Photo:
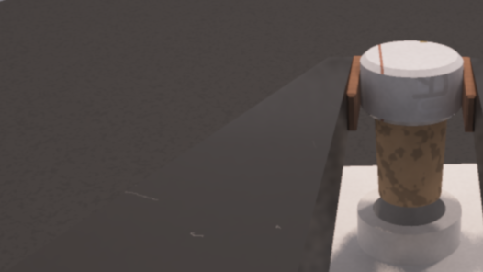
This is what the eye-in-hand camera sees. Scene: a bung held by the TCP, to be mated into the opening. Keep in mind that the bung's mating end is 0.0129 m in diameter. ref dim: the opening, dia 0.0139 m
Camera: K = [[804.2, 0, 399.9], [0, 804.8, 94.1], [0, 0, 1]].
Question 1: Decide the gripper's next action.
It's lined up and straight, so push it straight in.
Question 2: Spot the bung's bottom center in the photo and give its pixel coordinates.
(409, 191)
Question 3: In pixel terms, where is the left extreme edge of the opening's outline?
(372, 207)
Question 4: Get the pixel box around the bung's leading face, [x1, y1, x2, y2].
[378, 177, 441, 207]
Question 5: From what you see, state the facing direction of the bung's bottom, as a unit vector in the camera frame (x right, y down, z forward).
[-0.01, 0.93, 0.36]
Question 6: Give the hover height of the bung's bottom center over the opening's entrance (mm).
3.2
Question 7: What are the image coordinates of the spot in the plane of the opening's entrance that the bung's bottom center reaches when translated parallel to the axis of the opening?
(409, 207)
